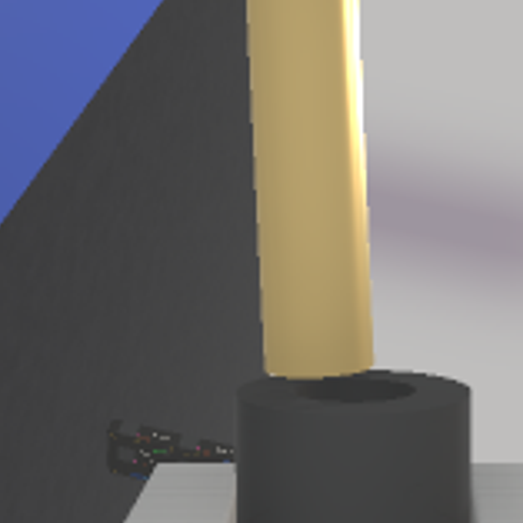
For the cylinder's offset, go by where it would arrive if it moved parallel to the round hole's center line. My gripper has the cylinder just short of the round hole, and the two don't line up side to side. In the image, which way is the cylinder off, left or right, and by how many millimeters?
Left, 3.4 mm
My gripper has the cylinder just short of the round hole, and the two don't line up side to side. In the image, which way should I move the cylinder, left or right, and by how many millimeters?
Right, 3.4 mm
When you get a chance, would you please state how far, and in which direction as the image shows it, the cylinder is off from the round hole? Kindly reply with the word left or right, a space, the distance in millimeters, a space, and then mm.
left 3.4 mm
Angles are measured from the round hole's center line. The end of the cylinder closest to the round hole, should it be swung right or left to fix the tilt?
It should be swung left.
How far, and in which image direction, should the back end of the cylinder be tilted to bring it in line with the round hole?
3° to the right
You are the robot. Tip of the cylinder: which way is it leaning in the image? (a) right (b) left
a
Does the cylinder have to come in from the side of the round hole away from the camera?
Yes
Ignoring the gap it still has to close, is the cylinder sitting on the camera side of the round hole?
No
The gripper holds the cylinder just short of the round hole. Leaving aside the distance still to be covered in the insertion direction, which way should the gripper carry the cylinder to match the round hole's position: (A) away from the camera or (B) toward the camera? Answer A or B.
B
